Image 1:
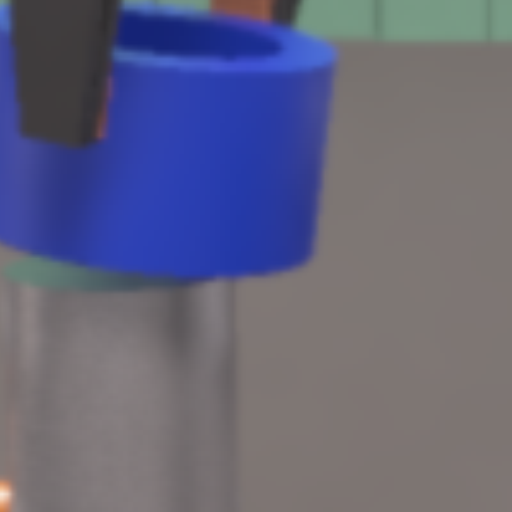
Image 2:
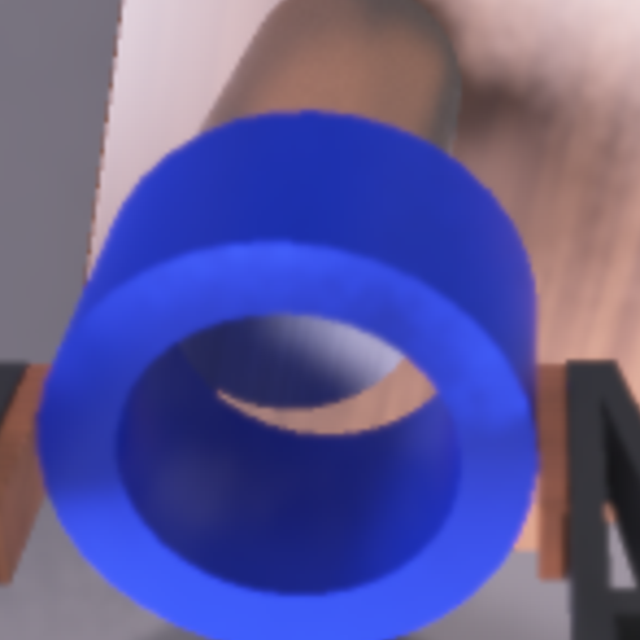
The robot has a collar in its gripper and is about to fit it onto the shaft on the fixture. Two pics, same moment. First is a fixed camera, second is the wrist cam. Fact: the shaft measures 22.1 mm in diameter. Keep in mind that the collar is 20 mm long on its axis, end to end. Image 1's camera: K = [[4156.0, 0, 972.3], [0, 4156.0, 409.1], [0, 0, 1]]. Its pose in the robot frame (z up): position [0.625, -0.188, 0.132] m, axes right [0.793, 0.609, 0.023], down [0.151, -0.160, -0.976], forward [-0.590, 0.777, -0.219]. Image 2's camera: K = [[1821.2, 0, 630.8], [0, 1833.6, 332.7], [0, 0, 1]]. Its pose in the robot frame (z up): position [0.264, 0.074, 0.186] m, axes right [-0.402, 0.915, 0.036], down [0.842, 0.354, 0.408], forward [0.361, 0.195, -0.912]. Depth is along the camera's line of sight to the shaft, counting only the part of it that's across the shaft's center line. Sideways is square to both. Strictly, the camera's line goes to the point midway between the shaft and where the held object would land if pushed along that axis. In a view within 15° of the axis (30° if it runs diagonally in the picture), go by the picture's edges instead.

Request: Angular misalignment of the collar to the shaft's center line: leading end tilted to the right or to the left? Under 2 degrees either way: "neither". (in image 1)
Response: left

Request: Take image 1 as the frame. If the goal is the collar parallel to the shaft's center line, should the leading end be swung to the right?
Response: yes

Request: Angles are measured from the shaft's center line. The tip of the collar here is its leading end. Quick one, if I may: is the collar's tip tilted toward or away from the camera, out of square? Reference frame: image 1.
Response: Away

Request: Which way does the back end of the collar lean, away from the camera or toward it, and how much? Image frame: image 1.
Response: Toward the camera, 3 degrees.

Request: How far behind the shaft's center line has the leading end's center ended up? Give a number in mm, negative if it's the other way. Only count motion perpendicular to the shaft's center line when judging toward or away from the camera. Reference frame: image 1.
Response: 2.3

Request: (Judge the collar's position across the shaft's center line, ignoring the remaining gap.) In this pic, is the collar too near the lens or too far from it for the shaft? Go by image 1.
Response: Too far
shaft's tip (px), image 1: (119, 269)
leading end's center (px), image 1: (143, 236)
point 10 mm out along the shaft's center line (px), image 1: (116, 166)
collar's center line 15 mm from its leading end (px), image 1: (159, 84)
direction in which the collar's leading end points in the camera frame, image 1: [-0.15, 0.96, 0.24]
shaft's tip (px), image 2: (283, 280)
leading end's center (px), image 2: (320, 308)
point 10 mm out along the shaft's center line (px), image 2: (264, 334)
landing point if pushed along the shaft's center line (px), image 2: (325, 294)
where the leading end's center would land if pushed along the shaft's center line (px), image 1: (144, 264)

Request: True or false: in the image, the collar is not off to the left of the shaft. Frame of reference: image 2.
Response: True
